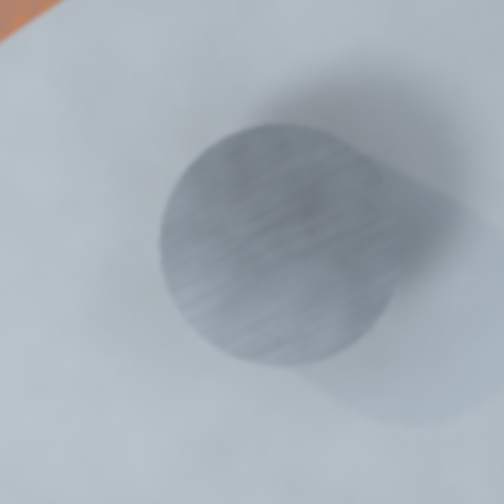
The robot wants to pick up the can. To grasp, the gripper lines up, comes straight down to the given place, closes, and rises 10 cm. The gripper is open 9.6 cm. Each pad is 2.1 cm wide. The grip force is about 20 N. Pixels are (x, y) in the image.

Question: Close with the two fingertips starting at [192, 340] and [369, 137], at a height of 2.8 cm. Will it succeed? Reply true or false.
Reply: true
